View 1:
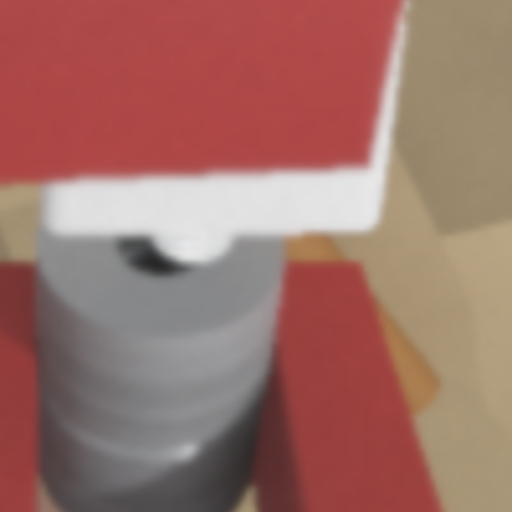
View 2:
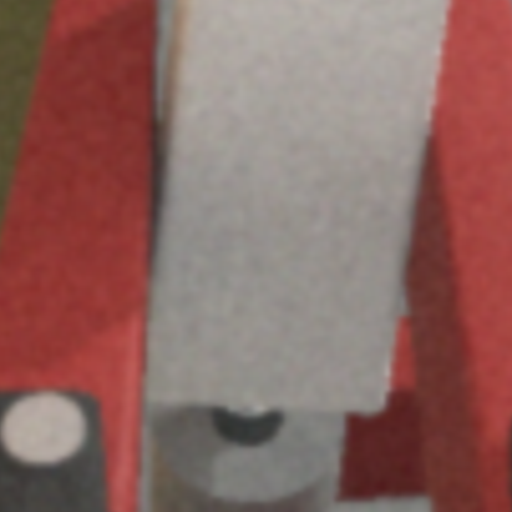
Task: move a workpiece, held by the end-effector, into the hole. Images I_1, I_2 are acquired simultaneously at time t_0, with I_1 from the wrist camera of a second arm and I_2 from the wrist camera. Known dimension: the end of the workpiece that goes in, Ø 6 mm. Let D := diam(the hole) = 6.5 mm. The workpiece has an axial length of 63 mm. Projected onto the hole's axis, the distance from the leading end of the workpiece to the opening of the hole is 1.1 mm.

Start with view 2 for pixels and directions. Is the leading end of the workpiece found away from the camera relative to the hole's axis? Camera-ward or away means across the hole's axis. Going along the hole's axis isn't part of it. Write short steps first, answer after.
View 2: leading end at (247, 389), hole at (247, 416)
View 1: leading end at (191, 231), hole at (160, 242)
Let g be the gap along the axis, d the offset away from view 2's camera, and s the offset to the right in view 2
s ≈ -0.2 mm
In view 2 it looks 2.4 mm out along the axis: 0.6 g + 0.8 d = 2.4
In view 1 it looks 2.1 mm across the axis (right is positive): 1.0 d + 0.03 s = 2.1
Solving: g = 1.2 mm, d = 2.1 mm
Answer: yes
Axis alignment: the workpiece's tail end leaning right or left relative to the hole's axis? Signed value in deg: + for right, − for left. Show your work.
Leading end at (247, 389)
30 mm back along its center line: (281, 157)
If it were straight, that would be at (263, 152)
The difference has a component of 17.5 px right
At about 12.56 px/mm, that's 17.5 / 12.56 = 1.4 mm
Its tail end leans asin(1.4 / 30) = 3° that way, so its leading end points left
Answer: 3
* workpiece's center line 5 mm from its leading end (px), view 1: (195, 181)
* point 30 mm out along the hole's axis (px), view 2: (263, 181)
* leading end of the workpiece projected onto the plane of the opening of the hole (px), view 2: (246, 397)
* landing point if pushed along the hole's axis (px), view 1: (190, 242)
